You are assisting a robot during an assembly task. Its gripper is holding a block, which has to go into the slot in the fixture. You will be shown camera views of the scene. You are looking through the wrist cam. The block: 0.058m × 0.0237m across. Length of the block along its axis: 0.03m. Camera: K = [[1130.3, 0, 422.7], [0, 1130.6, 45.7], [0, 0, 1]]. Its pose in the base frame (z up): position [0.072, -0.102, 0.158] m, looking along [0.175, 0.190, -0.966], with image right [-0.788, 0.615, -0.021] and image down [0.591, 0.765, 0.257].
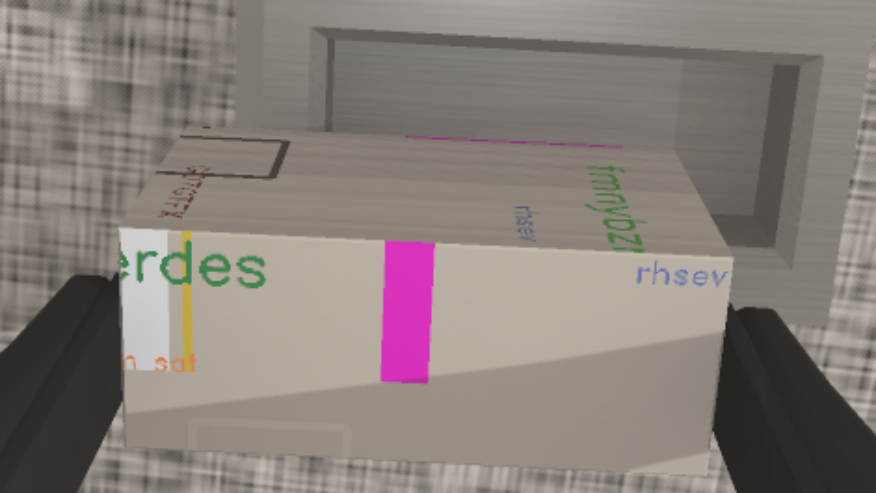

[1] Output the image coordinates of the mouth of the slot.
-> (557, 151)
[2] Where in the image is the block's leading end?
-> (425, 227)
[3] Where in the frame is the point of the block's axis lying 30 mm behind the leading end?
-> (419, 356)
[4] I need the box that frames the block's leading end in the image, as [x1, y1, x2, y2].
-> [187, 124, 672, 327]
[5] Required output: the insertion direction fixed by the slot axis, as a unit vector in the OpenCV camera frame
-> [0.02, -0.26, 0.97]
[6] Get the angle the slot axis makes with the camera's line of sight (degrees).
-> 21°
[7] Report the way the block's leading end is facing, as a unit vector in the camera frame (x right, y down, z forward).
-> [0.02, -0.26, 0.97]
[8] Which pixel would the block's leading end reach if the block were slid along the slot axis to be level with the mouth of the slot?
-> (426, 206)
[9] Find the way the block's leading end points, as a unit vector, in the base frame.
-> [0.00, 0.00, -1.00]
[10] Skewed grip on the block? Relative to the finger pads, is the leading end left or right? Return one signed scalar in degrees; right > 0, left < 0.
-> 0
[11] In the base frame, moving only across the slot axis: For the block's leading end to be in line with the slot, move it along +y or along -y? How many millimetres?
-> +y, 4.1 mm
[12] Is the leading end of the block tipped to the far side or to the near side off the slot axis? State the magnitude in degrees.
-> 0°
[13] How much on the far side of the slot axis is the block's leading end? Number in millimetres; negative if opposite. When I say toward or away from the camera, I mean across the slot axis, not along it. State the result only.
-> +5.8
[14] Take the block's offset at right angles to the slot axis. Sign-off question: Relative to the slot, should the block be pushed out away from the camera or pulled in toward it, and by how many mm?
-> In toward the camera, 5.8 mm
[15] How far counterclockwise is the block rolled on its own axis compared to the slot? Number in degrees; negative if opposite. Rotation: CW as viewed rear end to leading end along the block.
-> +1
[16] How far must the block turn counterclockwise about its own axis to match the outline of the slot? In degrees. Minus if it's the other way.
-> -1
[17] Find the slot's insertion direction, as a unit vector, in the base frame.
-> [0.00, 0.00, -1.00]
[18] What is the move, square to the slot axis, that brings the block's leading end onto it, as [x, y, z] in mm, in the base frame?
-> [-17.6, 4.1, 0.0]
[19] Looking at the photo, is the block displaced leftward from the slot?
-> Yes
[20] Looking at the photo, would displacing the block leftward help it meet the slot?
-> No
